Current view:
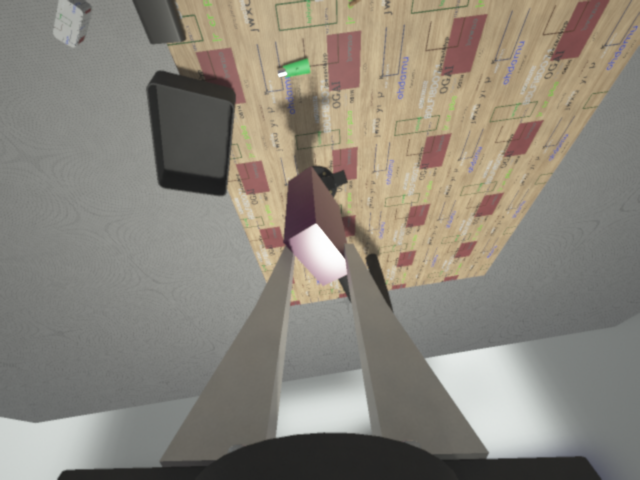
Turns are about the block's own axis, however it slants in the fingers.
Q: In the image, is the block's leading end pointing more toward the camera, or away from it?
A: Away

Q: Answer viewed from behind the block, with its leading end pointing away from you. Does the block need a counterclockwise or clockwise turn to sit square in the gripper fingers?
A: Clockwise

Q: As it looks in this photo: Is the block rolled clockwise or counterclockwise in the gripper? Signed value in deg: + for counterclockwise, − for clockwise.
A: +31.8

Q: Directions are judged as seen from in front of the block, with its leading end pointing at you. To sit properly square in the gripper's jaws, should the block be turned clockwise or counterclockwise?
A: Counterclockwise

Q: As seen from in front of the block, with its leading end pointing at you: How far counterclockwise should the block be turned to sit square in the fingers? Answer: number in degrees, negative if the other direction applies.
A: +31.8
